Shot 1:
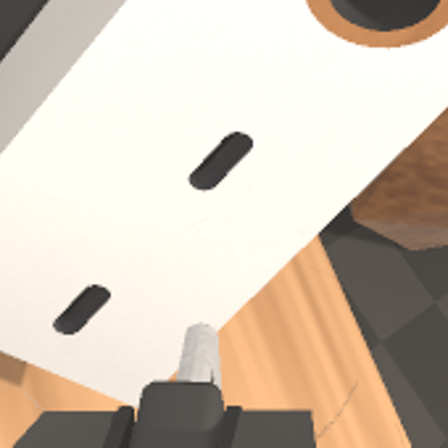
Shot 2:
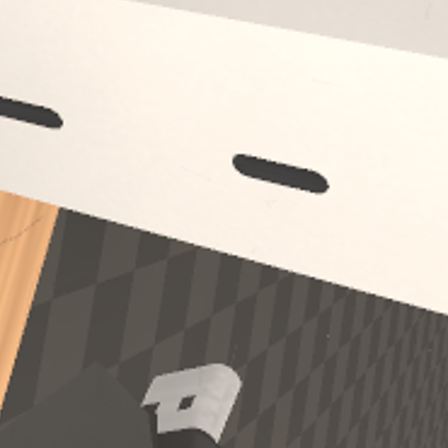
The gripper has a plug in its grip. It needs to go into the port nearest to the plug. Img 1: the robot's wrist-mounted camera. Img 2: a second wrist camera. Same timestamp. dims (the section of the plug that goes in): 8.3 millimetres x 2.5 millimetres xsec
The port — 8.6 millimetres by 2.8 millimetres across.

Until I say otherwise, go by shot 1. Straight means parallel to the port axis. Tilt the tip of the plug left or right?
Left
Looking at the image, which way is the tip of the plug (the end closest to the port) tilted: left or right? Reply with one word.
right
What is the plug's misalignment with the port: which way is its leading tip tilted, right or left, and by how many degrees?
Right, 3 degrees
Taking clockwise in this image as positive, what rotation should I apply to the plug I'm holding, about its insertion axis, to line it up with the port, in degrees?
+36°
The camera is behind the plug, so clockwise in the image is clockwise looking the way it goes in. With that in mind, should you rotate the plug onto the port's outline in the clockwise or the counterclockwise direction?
Rotate it in the clockwise direction.
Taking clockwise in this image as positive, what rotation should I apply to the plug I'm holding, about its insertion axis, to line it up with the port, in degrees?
+36°
